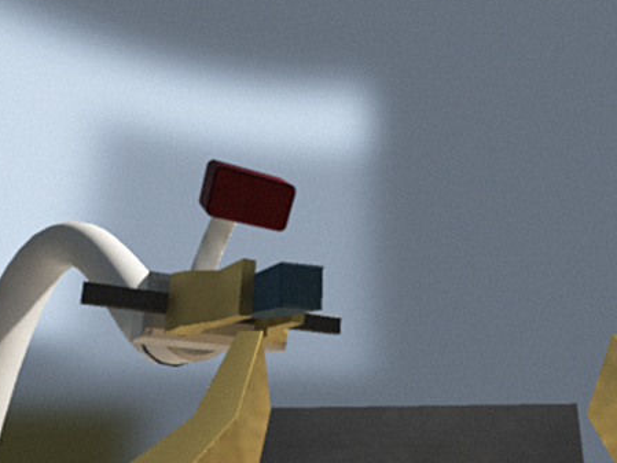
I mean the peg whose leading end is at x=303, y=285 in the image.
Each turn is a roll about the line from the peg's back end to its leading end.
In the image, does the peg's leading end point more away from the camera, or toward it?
Toward
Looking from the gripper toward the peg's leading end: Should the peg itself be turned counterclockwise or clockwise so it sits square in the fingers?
Counterclockwise
